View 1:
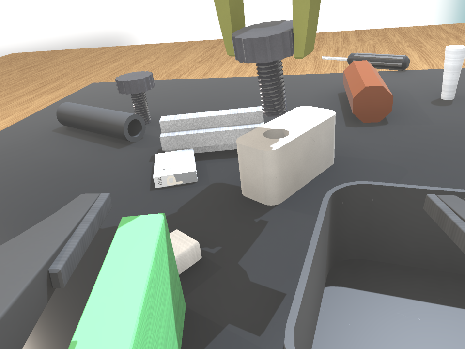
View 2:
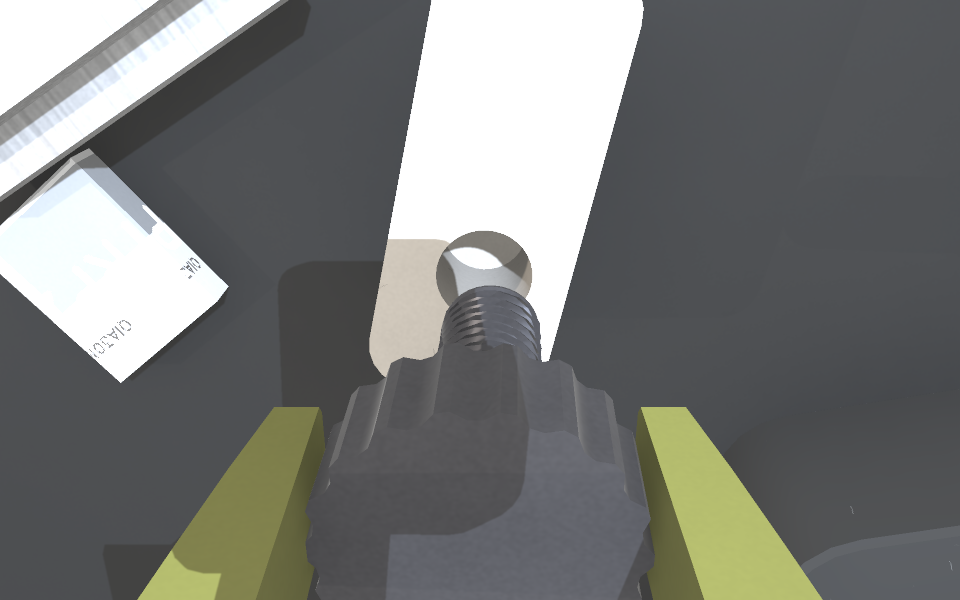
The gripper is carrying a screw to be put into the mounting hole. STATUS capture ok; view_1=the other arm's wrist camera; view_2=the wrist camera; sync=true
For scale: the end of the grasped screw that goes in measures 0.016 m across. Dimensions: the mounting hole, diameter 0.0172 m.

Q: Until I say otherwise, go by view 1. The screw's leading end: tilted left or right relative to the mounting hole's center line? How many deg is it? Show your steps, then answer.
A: Leading end at (275, 112)
50 mm back along its center line: (265, 30)
If it were straight, that would be at (270, 29)
The difference has a component of 5.9 px left
At about 1.77 px/mm, that's 5.9 / 1.77 = 3.3 mm
Its tail end leans asin(3.3 / 50) = 4° that way, so its leading end points right
=> 4° right

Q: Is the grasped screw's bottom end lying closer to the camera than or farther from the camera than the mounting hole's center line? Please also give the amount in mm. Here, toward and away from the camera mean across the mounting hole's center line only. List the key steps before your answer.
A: View 1: leading end at (275, 112), mounting hole at (276, 133)
View 2: leading end at (491, 326), mounting hole at (484, 276)
Let g be the gap along the axis, d the offset away from view 1's camera, and s the offset to the right in view 1
s ≈ 0.0 mm
In view 1 it looks 13.4 mm out along the axis: 0.92 g + 0.39 d = 13.4
In view 2 it looks 8.1 mm out along the axis: 0.36 g - 0.83 d - 0.43 s = 8.1
Solving: g = 15.8 mm, d = -2.9 mm
=> 2.9 mm closer

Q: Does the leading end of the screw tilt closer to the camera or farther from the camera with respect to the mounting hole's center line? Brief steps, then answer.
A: If it were straight, the screw would be seen about 70° from end-on
It's seen about 67° from end-on
Its tail end leans 70 - 67 = 3° closer to the camera, so its leading end points farther from the camera
=> Farther

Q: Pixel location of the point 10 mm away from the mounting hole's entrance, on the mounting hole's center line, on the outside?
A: (275, 119)

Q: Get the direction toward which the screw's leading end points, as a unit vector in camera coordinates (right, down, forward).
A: [0.17, 0.84, 0.52]

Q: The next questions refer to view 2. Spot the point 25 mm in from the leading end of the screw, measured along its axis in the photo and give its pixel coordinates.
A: (485, 417)

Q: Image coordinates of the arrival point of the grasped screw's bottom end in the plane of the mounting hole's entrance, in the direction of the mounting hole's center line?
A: (491, 289)

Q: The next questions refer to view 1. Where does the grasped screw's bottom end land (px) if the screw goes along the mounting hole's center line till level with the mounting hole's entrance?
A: (276, 135)

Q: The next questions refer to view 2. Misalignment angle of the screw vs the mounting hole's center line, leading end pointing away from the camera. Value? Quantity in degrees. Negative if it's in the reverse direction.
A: -5

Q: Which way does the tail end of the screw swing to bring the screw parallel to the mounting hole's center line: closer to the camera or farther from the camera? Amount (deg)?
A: 5° closer
